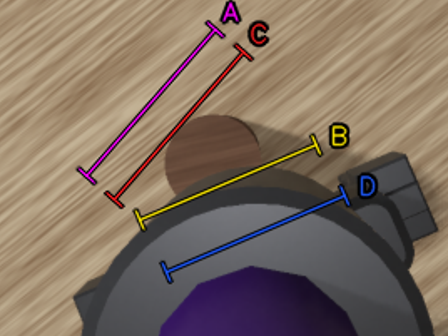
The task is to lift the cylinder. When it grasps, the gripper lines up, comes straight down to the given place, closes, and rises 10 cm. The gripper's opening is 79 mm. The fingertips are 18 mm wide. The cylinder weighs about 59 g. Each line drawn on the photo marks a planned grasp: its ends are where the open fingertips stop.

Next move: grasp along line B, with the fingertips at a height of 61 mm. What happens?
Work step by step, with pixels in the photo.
Open fingertips: (139, 219) and (316, 144)
Way in: clear.
The fingers overlap it by 36 mm from their tips.
Width at the pads: 35 mm
Once gripped, the pads press on it about 10° from head-on.
Weight: about 59 g
Center of mass: (218, 157), 11 mm horizontally from the middle of where it's gripped
The pads can hold that.
Answer: It's held firmly, and lifts cleanly.
